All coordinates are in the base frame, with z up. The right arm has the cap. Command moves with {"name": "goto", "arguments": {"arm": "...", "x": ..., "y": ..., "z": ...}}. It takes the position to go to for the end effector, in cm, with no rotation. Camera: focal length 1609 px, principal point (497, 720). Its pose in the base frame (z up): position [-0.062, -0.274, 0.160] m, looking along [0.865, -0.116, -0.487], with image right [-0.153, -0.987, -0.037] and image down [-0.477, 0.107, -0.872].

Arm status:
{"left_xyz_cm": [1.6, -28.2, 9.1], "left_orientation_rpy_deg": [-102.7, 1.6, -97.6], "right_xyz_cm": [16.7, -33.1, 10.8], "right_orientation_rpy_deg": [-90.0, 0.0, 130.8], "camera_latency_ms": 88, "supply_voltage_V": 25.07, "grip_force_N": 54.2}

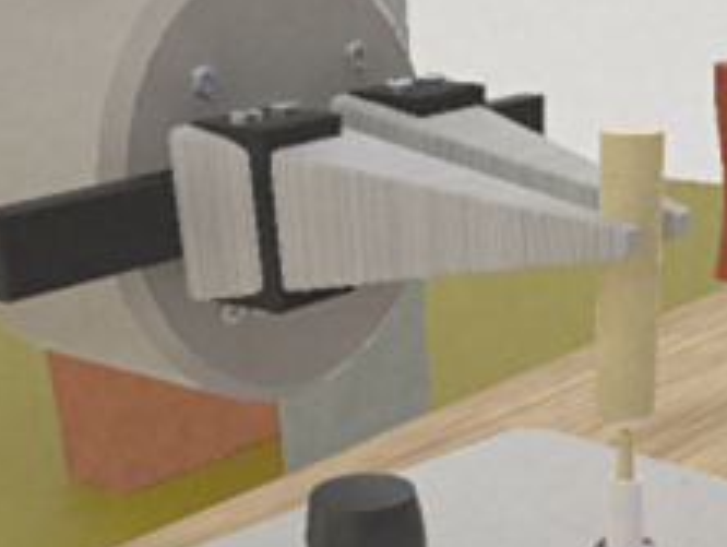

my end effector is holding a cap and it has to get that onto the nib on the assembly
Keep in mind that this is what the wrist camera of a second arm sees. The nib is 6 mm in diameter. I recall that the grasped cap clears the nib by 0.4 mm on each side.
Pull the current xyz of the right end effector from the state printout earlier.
[16.7, -33.1, 10.8]
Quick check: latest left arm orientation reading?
[-102.7, 1.6, -97.6]
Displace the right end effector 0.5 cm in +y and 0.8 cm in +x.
{"name": "goto", "arguments": {"arm": "right", "x": 17.5, "y": -32.6, "z": 10.8}}
